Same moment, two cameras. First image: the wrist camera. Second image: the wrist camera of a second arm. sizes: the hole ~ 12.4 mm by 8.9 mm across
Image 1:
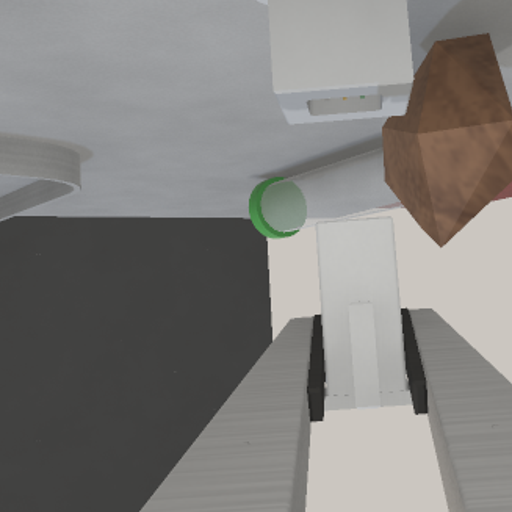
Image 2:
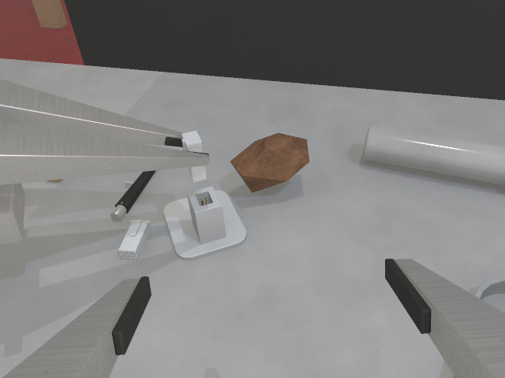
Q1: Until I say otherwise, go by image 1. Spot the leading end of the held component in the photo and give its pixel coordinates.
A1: (354, 221)
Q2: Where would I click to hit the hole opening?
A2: (345, 105)
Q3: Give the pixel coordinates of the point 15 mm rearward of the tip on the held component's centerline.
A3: (361, 316)
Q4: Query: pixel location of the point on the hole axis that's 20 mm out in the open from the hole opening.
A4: (354, 224)
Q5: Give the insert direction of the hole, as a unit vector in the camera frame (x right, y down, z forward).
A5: [-0.07, -0.99, 0.14]
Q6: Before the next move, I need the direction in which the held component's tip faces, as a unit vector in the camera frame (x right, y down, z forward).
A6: [-0.07, -0.99, 0.14]
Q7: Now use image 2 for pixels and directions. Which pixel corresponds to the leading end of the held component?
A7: (197, 175)
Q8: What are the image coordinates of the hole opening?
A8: (204, 198)
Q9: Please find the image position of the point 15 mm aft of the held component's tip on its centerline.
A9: (194, 155)
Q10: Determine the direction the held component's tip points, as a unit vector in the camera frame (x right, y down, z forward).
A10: [0.05, 0.76, 0.65]
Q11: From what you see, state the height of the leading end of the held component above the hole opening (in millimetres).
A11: 19.8
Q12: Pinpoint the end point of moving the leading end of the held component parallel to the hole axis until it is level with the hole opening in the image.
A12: (201, 199)
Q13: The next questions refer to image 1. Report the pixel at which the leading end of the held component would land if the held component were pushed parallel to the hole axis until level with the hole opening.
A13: (345, 102)
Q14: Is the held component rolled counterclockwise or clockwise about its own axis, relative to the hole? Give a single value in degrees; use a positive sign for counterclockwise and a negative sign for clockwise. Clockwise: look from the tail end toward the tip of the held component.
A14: 0
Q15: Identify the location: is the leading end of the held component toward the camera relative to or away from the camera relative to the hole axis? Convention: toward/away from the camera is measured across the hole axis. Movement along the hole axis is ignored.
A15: Toward
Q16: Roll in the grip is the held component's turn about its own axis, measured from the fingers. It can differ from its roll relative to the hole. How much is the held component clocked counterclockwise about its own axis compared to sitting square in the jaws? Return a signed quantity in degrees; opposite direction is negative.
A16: 0
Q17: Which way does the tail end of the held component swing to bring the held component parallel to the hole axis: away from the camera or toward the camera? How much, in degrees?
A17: 0°
